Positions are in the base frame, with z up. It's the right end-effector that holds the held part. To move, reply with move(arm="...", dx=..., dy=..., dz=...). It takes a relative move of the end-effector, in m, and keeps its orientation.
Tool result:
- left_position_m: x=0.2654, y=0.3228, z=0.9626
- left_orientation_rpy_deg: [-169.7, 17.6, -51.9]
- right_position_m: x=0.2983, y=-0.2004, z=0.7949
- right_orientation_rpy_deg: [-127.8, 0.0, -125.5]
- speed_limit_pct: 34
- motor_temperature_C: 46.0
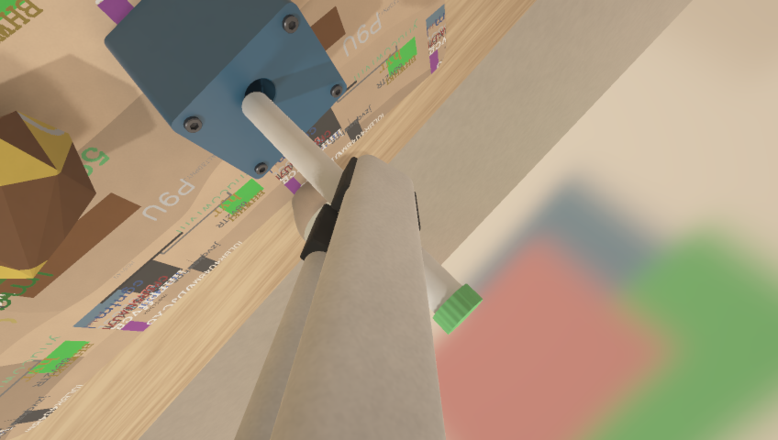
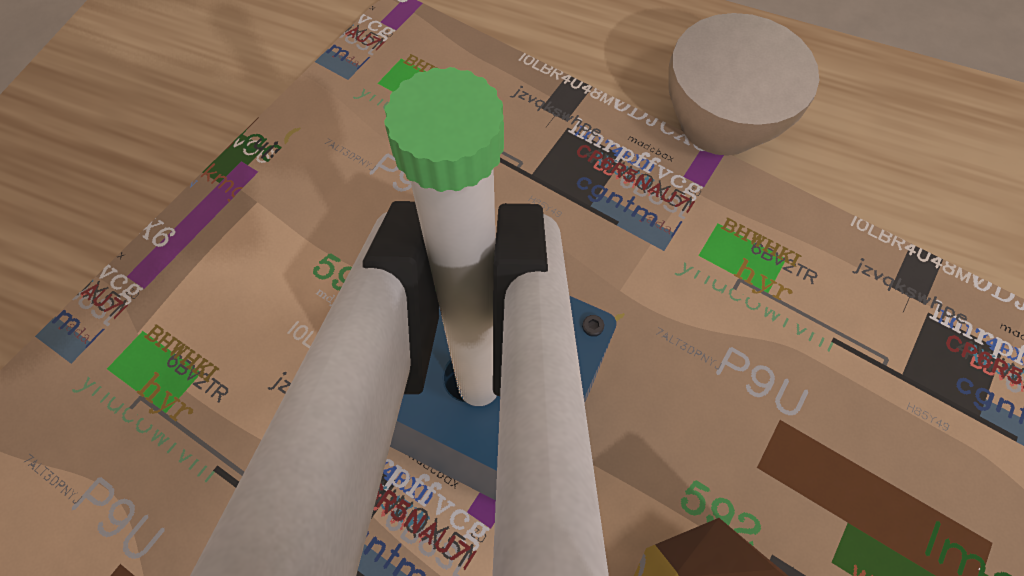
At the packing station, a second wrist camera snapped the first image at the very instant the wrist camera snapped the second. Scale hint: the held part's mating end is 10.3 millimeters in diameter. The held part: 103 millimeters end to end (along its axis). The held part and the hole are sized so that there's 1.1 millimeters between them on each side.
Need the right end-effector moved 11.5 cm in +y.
move(arm="right", dx=0.0000, dy=0.1150, dz=0.0000)
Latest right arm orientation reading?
[-127.8, 0.0, -125.5]
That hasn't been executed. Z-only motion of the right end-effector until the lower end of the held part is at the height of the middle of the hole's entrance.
move(arm="right", dx=0.0000, dy=0.0000, dz=-0.0024)
